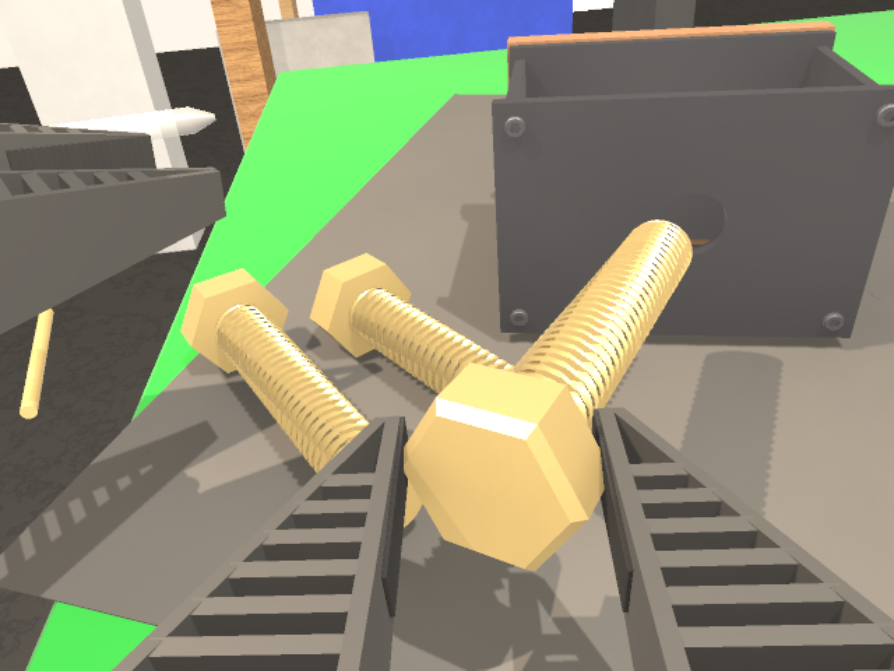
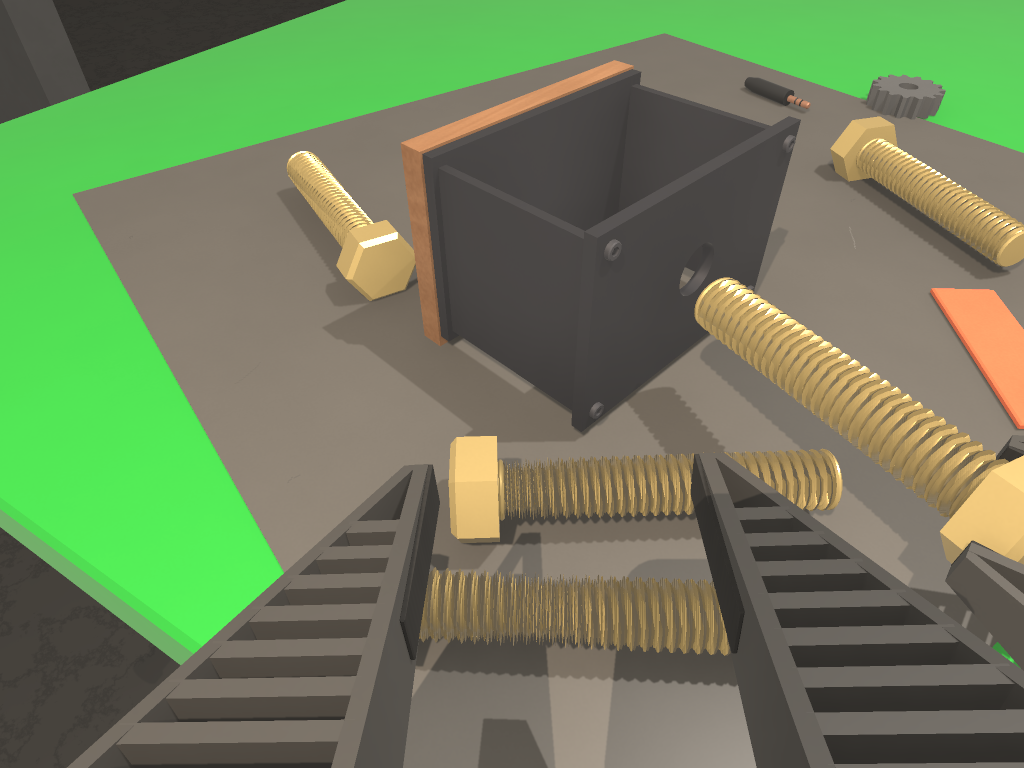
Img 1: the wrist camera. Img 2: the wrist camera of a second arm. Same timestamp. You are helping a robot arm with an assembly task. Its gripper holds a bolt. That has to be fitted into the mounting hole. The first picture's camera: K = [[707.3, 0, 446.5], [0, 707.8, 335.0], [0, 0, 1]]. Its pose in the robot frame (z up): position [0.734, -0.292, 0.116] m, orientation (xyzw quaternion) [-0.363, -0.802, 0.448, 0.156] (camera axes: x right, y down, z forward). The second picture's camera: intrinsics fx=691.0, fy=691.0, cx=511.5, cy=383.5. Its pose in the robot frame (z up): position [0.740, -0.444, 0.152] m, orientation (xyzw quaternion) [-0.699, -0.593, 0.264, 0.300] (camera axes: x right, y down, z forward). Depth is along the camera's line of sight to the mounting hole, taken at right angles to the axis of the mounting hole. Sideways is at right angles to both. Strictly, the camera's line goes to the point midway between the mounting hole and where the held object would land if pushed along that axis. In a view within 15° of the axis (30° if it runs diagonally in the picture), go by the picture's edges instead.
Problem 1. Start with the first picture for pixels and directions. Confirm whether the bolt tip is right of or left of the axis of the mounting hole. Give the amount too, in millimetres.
left, 9 mm
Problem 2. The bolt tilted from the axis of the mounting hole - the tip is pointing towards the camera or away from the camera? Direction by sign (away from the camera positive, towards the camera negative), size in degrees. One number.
12
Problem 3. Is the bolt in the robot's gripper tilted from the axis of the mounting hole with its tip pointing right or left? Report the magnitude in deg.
right, 17 degrees
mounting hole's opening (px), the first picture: (691, 225)
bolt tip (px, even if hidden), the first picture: (659, 250)
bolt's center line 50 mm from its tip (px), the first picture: (592, 342)
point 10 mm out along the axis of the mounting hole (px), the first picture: (697, 243)
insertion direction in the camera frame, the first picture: [0.14, -0.55, 0.82]
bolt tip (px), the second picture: (716, 301)
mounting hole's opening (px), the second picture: (696, 269)
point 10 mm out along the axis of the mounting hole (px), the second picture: (726, 283)
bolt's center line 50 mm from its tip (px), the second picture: (853, 401)
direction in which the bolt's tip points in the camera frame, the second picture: [-0.41, -0.54, 0.73]
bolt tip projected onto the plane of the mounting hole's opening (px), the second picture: (678, 283)
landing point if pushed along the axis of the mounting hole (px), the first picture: (654, 227)
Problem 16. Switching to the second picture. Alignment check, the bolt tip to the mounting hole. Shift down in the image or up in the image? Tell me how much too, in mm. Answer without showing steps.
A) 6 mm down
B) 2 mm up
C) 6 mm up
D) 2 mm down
C
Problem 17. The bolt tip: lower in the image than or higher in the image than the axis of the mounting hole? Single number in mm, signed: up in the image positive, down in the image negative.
-6
